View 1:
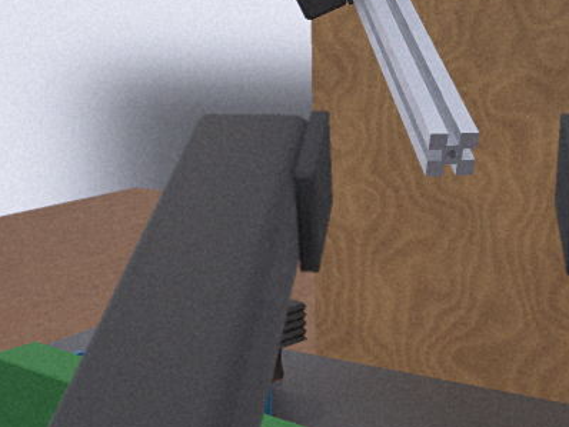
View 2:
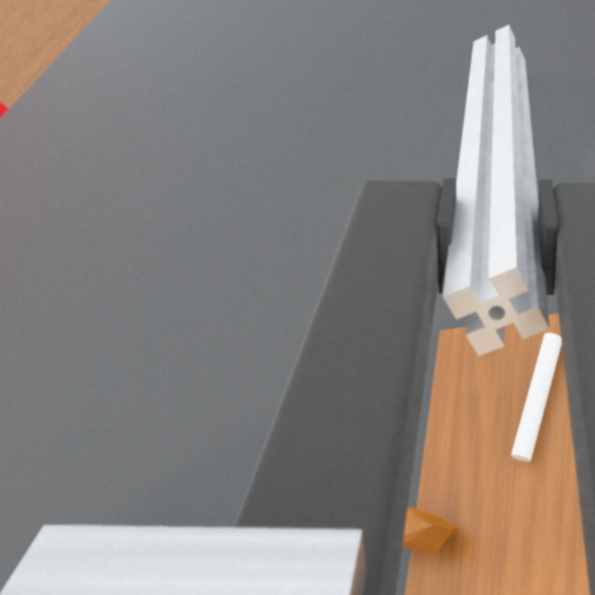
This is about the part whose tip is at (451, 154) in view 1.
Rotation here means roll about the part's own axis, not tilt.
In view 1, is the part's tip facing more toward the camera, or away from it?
toward
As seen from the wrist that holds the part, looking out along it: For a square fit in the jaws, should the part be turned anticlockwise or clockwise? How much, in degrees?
clockwise, 26.1°
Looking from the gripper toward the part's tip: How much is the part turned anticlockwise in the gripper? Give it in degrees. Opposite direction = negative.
26.1
